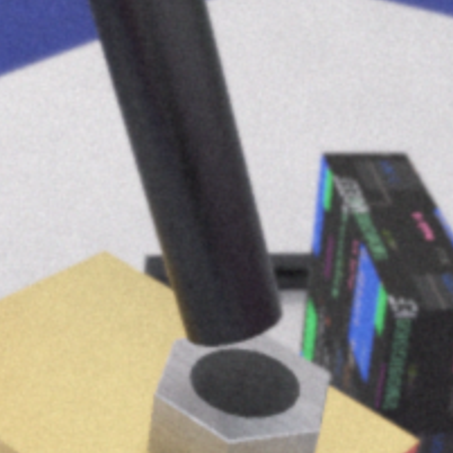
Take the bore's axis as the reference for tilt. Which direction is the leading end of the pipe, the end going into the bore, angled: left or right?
right
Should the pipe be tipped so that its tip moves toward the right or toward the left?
Its tip should move toward the left.
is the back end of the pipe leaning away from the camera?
yes
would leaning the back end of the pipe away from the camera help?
no
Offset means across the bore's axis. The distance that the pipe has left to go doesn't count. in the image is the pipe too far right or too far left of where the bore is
too far left
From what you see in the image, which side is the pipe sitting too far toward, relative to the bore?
The left
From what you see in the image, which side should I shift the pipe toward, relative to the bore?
The right
